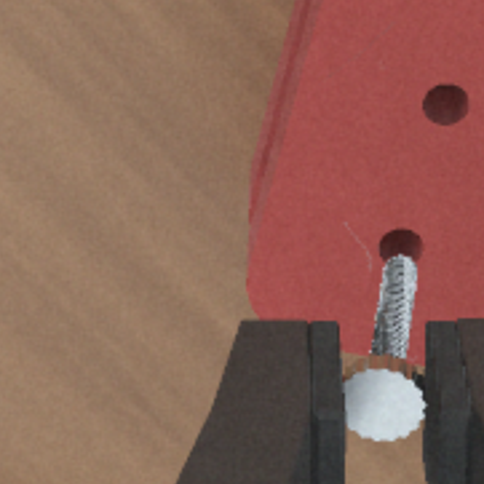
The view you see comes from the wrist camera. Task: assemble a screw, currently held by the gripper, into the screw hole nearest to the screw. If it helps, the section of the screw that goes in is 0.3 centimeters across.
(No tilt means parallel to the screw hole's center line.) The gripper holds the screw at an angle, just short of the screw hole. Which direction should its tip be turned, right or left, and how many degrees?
Left, 7 degrees
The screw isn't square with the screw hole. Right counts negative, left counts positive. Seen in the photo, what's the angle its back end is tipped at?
7°
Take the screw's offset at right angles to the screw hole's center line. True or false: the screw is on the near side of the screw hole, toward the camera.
True
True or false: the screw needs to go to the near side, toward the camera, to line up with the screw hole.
False
